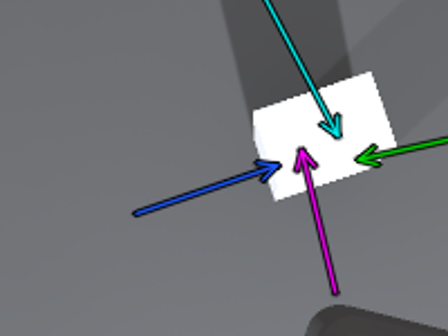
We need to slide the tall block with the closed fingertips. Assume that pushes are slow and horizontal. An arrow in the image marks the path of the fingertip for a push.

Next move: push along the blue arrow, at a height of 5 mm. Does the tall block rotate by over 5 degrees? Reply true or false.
false
